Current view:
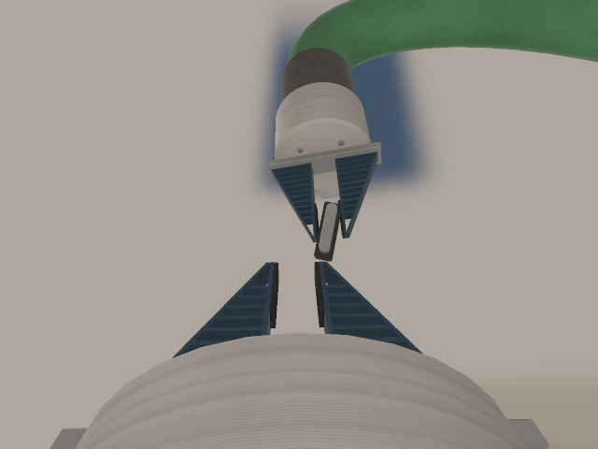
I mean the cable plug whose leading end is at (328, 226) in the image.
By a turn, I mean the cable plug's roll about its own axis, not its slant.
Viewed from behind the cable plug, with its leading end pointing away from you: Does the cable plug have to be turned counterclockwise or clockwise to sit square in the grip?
Clockwise
